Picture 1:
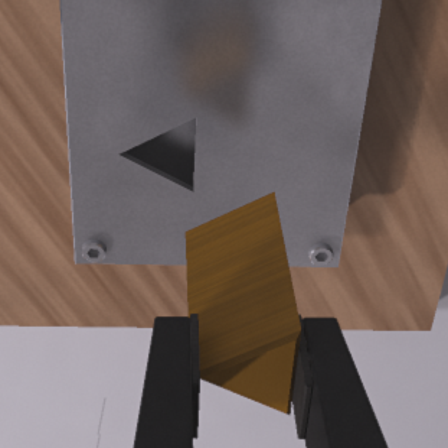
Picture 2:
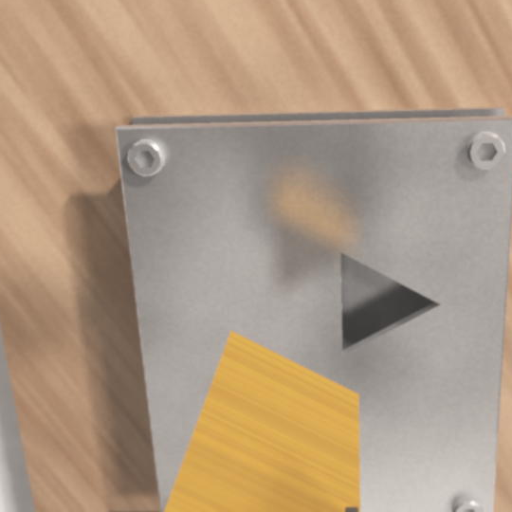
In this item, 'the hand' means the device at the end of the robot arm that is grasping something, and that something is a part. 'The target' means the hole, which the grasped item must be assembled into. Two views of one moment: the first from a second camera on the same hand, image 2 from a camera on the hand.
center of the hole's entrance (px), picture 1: (169, 155)
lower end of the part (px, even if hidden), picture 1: (241, 229)
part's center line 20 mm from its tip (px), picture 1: (250, 292)
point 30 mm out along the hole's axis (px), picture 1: (168, 230)
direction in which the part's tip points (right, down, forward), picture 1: [-0.03, -0.54, 0.84]
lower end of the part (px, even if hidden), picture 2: (277, 390)
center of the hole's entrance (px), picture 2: (374, 305)
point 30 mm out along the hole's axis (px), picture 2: (382, 389)
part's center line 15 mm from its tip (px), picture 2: (265, 452)
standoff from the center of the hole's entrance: 29.7 mm
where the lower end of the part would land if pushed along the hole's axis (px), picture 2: (291, 307)
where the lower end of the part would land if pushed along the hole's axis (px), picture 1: (234, 155)
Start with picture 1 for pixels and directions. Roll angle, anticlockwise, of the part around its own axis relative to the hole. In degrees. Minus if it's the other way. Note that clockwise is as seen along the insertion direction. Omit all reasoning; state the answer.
0
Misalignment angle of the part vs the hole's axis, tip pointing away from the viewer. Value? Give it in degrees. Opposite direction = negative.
0
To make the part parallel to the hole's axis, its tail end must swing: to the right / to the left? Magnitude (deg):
1 degree left
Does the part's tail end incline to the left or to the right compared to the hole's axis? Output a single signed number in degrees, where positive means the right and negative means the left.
1
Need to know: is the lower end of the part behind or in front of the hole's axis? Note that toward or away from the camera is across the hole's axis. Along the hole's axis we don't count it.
behind
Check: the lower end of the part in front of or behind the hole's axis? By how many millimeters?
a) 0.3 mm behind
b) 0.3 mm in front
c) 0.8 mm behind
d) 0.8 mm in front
c
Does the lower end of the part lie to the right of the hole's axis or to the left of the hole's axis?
right
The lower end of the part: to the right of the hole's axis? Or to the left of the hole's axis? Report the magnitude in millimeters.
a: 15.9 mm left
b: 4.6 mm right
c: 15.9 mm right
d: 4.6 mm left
c
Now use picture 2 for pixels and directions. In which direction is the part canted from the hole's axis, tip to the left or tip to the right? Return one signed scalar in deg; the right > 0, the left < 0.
1
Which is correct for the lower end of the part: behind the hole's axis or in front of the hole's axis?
behind
